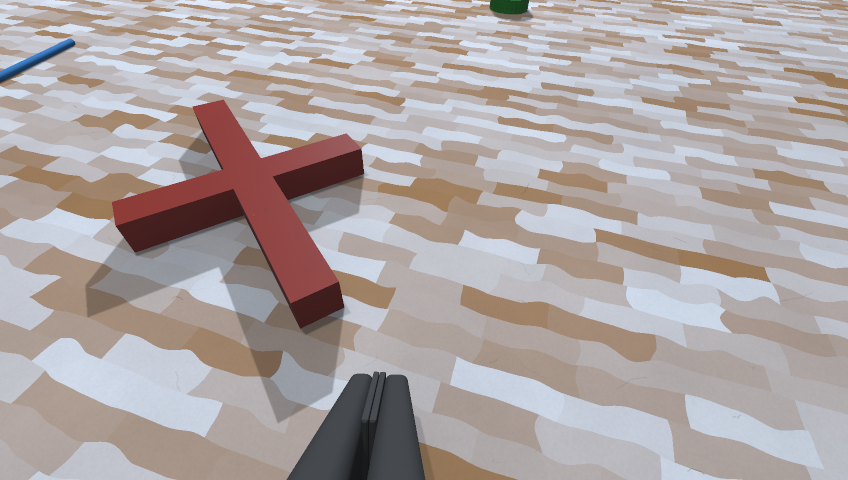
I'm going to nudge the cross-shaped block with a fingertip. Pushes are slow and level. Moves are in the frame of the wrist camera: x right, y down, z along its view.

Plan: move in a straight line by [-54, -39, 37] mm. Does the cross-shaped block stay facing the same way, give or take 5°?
No.

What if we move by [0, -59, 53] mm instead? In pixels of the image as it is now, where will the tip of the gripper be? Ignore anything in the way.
[395, 194]
